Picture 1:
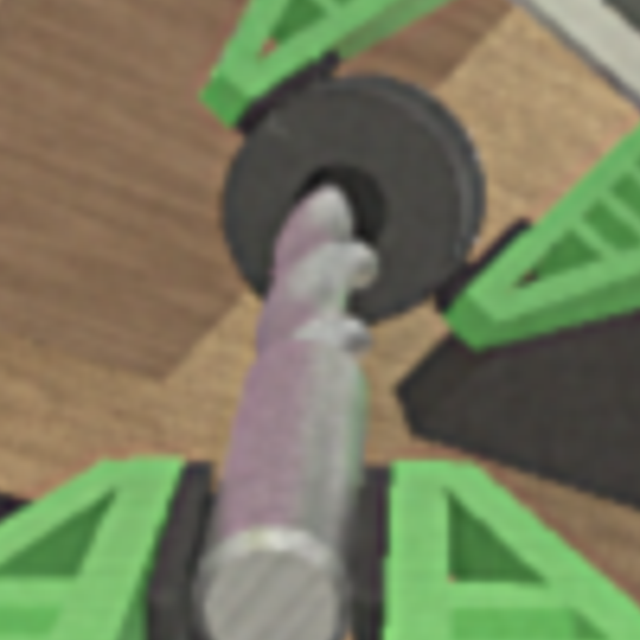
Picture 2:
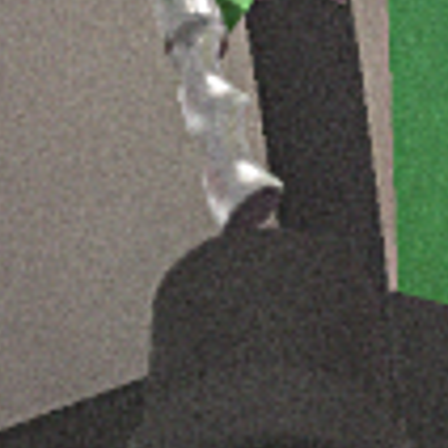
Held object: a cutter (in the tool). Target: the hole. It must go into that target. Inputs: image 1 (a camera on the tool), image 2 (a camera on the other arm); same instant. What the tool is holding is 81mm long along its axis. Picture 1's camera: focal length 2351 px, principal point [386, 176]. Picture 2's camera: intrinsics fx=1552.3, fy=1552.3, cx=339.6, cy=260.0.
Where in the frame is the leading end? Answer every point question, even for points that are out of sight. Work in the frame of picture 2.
[251, 212]
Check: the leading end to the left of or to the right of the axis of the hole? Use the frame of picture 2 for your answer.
Left
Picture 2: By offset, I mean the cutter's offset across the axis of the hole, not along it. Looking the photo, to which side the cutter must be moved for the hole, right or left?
Right
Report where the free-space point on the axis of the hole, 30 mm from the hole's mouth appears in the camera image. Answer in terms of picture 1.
[305, 232]
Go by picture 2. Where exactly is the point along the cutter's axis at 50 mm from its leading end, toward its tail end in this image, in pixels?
[191, 27]
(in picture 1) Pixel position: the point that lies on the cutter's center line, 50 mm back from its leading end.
[301, 421]
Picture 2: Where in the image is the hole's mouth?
[266, 316]
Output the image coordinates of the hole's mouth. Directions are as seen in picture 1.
[340, 210]
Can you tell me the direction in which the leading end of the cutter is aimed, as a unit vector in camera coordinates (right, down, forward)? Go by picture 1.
[0.02, -0.22, 0.98]
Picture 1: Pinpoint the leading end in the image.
[331, 235]
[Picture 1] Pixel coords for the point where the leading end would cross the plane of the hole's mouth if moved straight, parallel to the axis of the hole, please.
[349, 222]
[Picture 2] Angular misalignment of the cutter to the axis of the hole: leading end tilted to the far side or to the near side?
Near side
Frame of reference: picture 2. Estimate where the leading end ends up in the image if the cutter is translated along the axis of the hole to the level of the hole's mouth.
[252, 318]
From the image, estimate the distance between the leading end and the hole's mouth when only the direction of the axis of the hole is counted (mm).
18 mm
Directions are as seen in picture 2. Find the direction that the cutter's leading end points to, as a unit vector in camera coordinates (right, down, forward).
[0.21, 0.52, -0.83]
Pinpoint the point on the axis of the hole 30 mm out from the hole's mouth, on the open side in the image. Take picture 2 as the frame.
[262, 148]
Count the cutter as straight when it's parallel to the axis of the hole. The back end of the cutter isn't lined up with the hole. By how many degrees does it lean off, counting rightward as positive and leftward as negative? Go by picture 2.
-9°
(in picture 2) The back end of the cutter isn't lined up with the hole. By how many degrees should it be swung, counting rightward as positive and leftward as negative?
+9°
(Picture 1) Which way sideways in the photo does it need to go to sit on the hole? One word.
left
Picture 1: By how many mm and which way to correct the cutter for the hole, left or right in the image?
1 mm left
